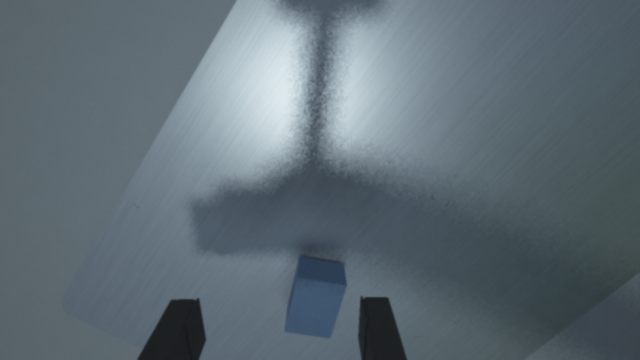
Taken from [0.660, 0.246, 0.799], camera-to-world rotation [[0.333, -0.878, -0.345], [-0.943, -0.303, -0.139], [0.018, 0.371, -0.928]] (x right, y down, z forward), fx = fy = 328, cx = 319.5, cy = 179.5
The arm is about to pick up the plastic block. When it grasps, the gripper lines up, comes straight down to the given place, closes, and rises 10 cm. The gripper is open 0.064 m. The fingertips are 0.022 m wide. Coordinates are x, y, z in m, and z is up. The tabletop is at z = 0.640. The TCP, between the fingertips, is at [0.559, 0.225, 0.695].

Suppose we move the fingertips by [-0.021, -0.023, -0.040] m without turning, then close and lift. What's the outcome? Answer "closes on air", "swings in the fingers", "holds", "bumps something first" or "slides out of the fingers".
holds
